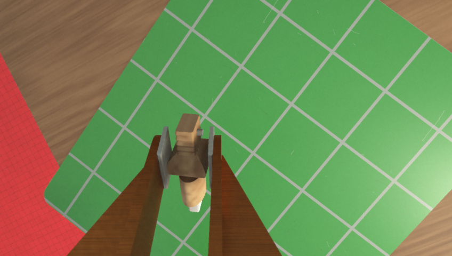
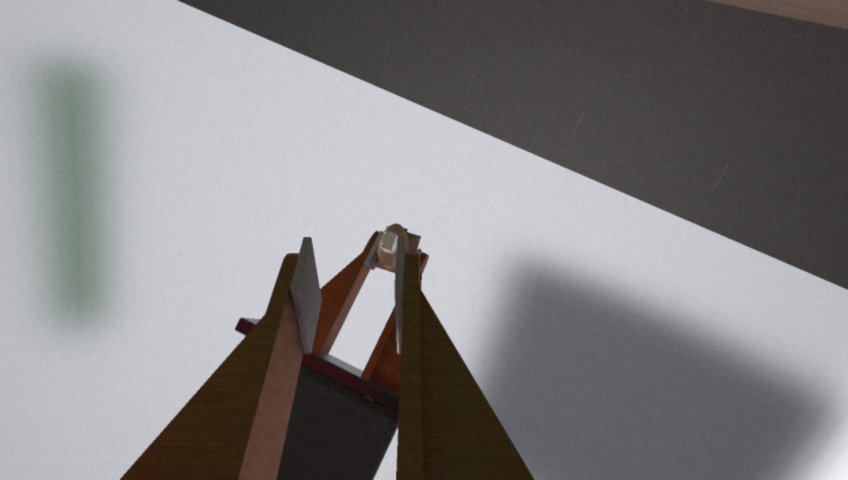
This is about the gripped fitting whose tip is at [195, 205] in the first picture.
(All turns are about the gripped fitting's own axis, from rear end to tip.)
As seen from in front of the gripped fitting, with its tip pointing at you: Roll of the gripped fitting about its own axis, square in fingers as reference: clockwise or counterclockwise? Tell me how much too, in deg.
counterclockwise, 8.1°
